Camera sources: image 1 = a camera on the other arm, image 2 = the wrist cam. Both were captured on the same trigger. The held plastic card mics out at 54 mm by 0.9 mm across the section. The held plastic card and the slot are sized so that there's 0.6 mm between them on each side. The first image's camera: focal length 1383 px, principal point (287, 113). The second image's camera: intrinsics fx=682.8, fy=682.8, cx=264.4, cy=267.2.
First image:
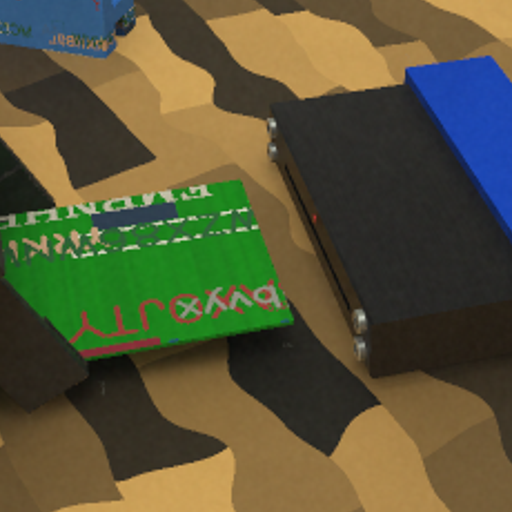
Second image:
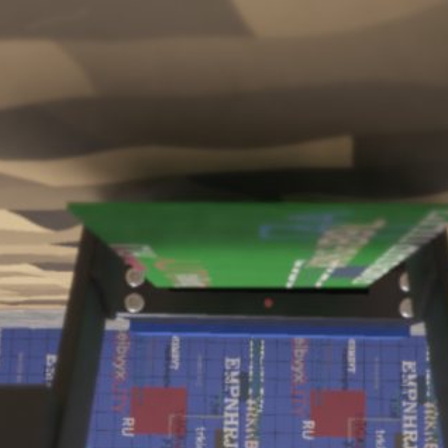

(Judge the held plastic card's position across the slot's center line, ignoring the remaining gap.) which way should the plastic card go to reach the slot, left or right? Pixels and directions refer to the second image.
right

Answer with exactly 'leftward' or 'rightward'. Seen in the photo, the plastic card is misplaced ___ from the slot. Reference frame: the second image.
leftward

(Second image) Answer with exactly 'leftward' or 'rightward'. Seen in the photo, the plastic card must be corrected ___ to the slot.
rightward
